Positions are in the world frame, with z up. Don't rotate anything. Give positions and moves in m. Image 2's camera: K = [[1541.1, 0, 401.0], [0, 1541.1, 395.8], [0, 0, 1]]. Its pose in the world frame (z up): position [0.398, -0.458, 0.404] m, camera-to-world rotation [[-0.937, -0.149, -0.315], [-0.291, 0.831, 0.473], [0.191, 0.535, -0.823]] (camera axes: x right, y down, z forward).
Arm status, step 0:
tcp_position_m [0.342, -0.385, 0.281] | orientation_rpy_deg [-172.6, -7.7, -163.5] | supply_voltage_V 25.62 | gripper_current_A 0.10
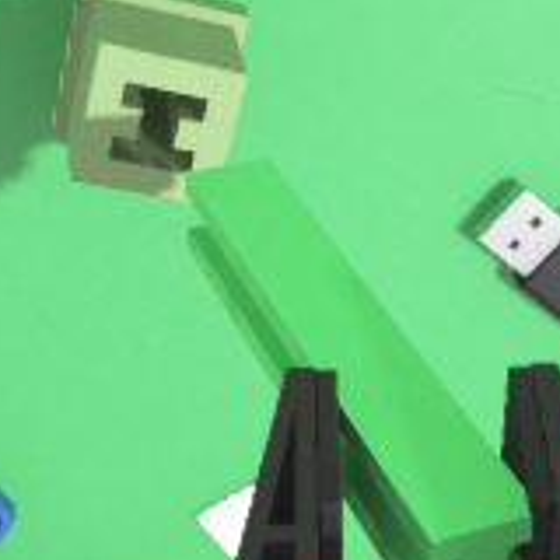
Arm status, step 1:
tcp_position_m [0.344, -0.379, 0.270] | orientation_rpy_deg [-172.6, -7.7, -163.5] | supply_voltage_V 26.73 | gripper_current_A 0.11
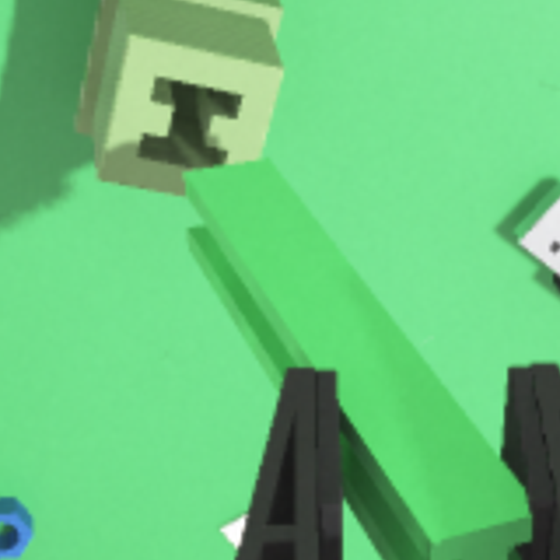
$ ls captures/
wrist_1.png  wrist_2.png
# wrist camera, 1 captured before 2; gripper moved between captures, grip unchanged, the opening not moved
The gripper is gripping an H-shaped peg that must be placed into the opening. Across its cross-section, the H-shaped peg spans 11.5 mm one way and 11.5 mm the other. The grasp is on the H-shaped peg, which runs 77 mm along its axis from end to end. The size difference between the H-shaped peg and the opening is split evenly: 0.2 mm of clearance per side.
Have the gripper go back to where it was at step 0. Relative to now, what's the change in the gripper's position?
[-0.002, -0.006, 0.011]

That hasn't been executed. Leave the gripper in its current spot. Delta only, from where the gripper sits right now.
[0.000, 0.000, 0.000]
